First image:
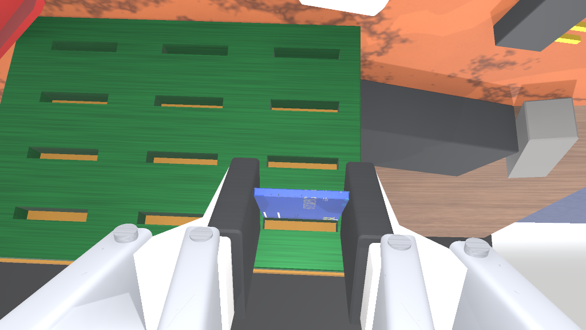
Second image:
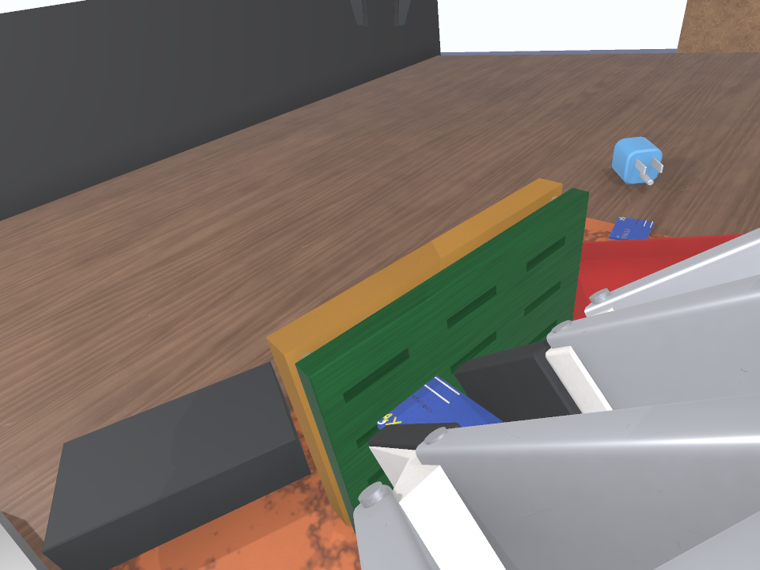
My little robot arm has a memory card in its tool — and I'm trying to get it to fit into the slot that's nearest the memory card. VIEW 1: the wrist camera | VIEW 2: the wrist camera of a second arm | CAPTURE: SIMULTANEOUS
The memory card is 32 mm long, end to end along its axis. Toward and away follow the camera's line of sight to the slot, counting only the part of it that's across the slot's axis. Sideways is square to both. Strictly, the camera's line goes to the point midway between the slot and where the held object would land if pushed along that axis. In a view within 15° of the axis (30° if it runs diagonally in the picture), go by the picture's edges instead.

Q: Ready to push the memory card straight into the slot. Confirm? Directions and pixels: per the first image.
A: Yes. It's lined up and straight, so slide it straight in.

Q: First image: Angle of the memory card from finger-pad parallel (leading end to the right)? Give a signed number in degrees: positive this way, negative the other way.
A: 0
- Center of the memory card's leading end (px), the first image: (300, 215)
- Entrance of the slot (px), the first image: (300, 224)
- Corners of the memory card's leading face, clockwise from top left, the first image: (263, 211), (338, 214), (338, 220), (263, 217)
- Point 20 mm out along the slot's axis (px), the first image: (300, 213)
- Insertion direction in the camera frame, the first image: [0.01, 0.29, 0.96]
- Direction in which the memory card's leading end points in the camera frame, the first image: [0.01, 0.29, 0.96]
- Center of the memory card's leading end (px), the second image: (408, 400)
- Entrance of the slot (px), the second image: (377, 374)
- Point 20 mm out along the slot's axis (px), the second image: (422, 410)
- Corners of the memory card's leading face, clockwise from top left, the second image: (376, 422), (436, 375), (437, 379), (377, 426)
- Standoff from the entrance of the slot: 14.0 mm
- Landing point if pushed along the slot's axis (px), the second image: (378, 375)
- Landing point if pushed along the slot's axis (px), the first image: (300, 222)
